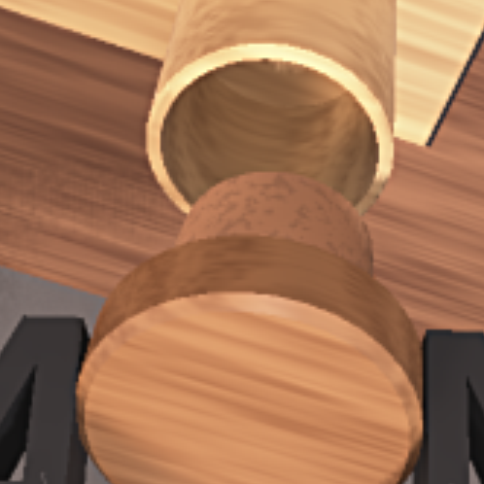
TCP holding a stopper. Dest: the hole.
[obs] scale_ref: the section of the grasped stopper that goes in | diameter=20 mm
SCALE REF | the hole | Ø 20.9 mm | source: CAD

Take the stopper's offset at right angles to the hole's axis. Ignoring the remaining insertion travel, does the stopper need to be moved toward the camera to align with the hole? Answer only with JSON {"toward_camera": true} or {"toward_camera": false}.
{"toward_camera": true}

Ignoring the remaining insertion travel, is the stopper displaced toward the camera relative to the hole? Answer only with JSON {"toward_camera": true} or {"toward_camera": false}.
{"toward_camera": false}

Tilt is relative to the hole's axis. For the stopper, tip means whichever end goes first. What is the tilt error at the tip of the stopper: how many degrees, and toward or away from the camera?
2° away from the camera

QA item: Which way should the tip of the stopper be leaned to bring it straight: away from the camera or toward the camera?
The tip should be leaned 2° toward the camera.

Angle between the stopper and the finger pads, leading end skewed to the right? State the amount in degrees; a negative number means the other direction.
+4
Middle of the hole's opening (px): [269, 152]
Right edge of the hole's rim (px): [377, 166]
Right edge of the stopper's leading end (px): [371, 263]
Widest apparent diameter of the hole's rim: 219 px
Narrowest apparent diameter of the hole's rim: 176 px
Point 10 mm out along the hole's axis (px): [260, 217]
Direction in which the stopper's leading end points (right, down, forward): [0.04, -0.58, 0.81]
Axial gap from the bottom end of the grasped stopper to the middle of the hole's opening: 0.007 m
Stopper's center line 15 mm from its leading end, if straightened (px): [262, 363]
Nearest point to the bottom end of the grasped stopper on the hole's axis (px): [262, 199]
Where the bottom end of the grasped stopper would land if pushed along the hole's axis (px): [282, 201]
